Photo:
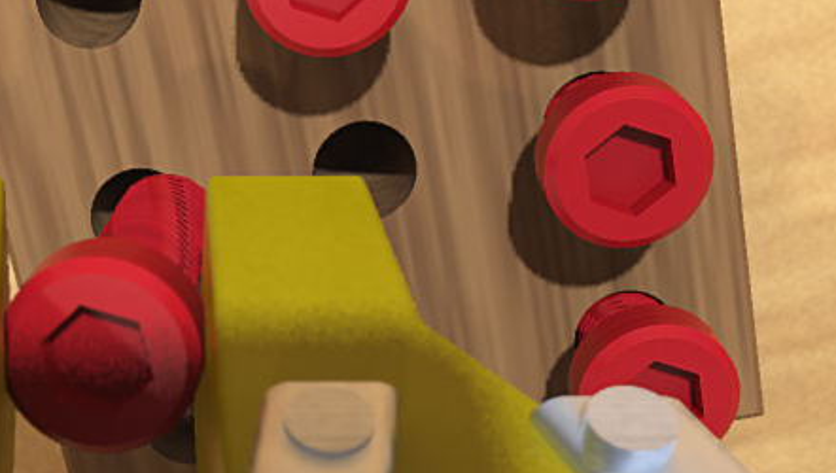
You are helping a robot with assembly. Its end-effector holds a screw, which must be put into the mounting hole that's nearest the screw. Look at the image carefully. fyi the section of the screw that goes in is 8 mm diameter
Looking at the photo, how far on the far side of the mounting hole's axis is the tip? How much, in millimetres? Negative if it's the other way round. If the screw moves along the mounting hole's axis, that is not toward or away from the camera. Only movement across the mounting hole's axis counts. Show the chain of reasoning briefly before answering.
Tip at (167, 222), mounting hole at (141, 217)
Gap along the axis ≈ 11.9 mm
Pushed straight in, it lands at (173, 179)
Its miss has a component of 42.8 px toward the camera
Scale that way ≈ 11.54 px/mm
Offset = 42.8 / 11.54 = 3.7 mm
Final answer: -3.7
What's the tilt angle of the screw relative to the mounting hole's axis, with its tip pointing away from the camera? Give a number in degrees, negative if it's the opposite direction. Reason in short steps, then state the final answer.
Tip at (167, 222)
30 mm back along its center line: (107, 340)
If it were straight, that would be at (146, 366)
The difference has a component of 18.9 px toward the camera
At about 15.11 px/mm, that's 18.9 / 15.11 = 1.3 mm
Its tail end leans asin(1.3 / 30) = 2° that way, so its tip points away from the camera
Final answer: 2
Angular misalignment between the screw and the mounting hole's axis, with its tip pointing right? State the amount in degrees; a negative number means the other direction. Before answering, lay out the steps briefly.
Tip at (167, 222)
30 mm back along its center line: (107, 340)
If it were straight, that would be at (146, 366)
The difference has a component of 42.8 px left
At about 16.25 px/mm, that's 42.8 / 16.25 = 2.6 mm
Its tail end leans asin(2.6 / 30) = 5° that way, so its tip points right
Final answer: 5
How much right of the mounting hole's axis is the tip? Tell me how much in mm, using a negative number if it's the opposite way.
2.1
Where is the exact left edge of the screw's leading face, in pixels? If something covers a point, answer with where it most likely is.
(119, 212)
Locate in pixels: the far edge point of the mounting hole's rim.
(133, 265)
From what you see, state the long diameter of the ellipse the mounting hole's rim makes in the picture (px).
102 px
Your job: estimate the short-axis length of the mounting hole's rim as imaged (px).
97 px
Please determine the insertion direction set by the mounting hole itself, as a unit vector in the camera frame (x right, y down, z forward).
[0.07, -0.39, 0.92]
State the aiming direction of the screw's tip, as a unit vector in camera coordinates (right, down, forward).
[0.15, -0.34, 0.93]
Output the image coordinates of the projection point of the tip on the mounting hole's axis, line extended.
(132, 262)
